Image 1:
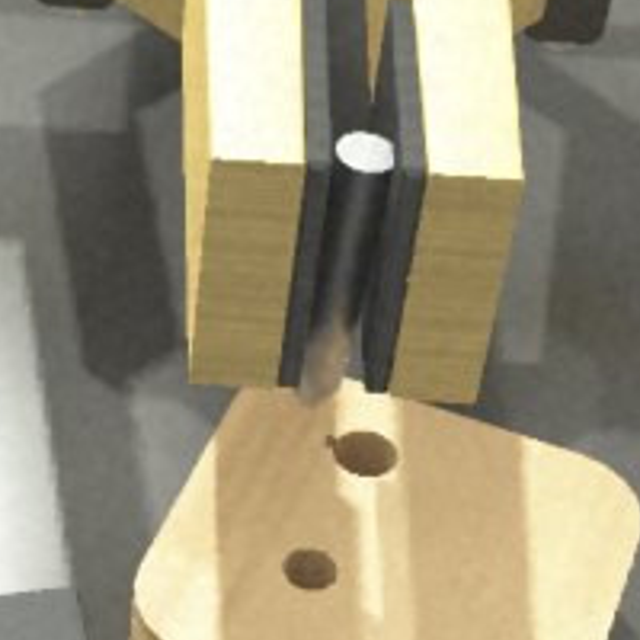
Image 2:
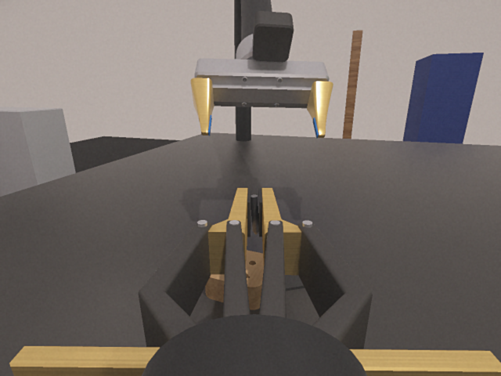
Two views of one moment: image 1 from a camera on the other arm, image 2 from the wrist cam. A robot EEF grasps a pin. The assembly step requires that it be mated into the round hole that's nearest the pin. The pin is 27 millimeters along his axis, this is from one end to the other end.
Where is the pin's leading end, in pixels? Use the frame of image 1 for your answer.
(309, 400)
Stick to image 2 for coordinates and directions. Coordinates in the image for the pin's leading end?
(256, 233)
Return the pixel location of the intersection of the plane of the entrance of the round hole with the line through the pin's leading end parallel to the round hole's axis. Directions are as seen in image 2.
(256, 262)
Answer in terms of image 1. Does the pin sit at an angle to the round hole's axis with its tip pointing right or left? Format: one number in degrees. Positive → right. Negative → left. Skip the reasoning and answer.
-3
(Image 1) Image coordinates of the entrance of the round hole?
(310, 567)
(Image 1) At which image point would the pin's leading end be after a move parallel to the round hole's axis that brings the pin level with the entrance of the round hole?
(284, 570)
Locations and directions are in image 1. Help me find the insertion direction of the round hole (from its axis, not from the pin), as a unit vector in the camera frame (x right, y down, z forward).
[-0.05, 0.75, 0.66]
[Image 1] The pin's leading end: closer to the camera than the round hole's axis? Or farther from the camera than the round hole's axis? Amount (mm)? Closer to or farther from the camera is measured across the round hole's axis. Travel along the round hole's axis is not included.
closer, 0.9 mm
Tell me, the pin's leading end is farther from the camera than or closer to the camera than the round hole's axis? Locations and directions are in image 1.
closer
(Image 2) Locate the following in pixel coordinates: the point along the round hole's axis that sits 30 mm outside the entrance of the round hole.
(252, 223)
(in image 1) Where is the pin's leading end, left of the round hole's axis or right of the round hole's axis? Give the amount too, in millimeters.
left, 2.4 mm
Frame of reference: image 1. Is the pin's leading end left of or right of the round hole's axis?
left
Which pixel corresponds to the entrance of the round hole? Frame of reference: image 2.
(252, 262)
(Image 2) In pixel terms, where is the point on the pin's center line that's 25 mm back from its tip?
(254, 199)
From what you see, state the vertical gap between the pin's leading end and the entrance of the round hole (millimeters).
22.1 mm
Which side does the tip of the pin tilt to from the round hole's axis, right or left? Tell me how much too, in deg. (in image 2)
right, 3°
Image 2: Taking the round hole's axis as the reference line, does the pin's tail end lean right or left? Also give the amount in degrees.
left, 3°
